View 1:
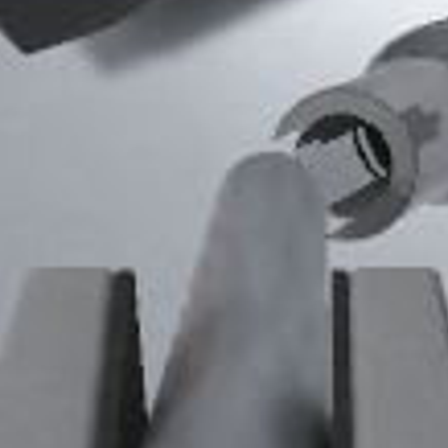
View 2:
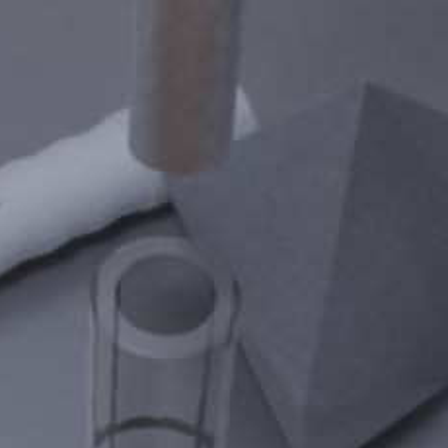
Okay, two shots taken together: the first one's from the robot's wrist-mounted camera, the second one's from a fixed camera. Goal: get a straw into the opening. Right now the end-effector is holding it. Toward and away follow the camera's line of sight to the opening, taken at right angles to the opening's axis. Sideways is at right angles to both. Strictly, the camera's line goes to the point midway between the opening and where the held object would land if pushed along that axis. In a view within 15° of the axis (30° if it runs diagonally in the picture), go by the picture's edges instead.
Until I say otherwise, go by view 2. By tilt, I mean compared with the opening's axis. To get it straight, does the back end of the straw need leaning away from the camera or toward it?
Toward the camera
